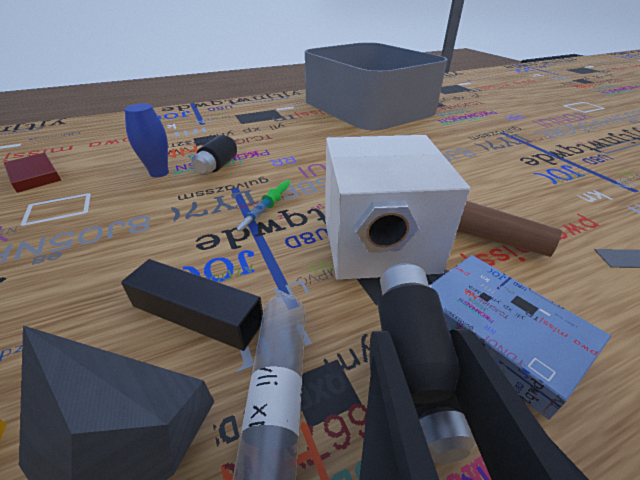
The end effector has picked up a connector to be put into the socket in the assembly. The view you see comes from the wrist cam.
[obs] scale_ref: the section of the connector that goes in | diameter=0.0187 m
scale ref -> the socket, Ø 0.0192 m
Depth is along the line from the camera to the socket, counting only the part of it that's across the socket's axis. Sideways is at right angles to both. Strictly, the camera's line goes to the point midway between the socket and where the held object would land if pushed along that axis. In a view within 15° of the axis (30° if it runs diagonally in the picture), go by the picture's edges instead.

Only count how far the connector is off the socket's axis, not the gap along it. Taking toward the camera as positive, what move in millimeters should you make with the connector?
-2 mm
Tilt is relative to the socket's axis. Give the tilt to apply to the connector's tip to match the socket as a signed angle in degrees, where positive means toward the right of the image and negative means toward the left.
-7°
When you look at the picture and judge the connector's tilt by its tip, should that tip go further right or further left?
The tip should go further left.
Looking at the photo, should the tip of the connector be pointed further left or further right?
It should be pointed further left.
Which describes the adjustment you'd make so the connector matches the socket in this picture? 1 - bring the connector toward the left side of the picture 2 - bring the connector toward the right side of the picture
2
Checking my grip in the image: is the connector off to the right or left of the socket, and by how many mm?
Left, 1 mm
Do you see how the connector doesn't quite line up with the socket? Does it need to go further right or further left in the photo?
It needs to go further right.
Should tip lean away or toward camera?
away
